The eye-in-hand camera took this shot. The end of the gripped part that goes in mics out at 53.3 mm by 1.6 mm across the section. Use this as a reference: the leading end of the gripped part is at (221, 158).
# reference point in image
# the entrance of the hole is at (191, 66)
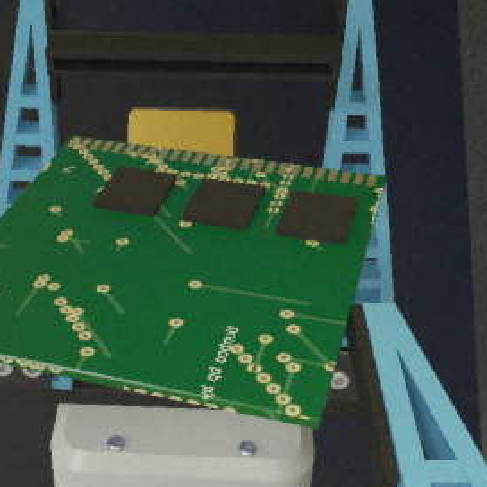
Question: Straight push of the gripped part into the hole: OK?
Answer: No. Swing the gripped part's rear end 15 deg right and 8 deg farther from the camera, pivoting on its leading end. Turn it 3 deg clockwise, as seen from its rear end. Shift the gripped part 5.8 mm left and 3.6 mm farther from the camera. Then guide it straight in.
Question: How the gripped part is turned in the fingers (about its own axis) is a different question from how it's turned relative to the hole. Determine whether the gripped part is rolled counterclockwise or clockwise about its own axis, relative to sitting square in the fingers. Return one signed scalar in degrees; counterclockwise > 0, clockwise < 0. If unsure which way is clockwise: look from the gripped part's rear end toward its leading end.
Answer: 1
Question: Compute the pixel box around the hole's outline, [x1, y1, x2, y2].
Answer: [53, 58, 333, 75]
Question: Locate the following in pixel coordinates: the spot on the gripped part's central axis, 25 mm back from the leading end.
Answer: (176, 237)
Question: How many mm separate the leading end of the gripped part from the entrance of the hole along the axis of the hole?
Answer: 35.0 mm
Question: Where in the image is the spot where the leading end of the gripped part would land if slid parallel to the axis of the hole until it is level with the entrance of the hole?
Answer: (222, 50)
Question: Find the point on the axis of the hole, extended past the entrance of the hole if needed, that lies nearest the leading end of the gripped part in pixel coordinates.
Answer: (186, 175)
